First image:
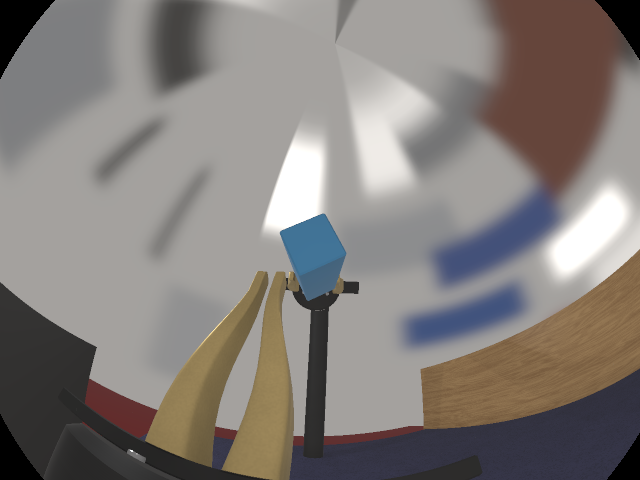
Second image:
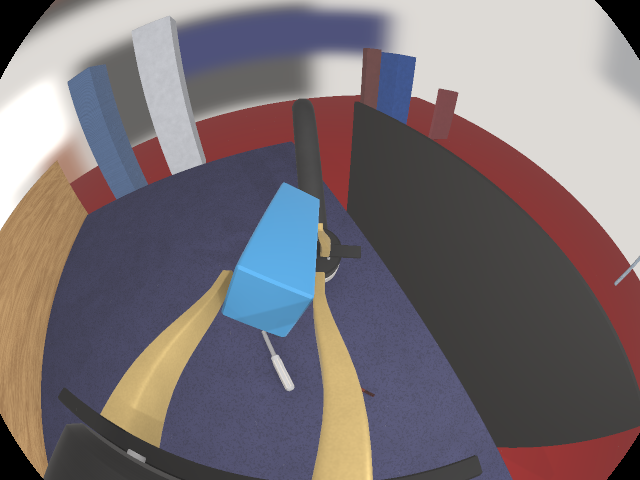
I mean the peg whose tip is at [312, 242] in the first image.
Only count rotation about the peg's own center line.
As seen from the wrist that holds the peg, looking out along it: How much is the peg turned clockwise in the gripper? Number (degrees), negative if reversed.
28

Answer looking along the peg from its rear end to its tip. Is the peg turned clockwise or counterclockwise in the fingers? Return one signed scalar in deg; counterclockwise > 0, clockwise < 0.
-28
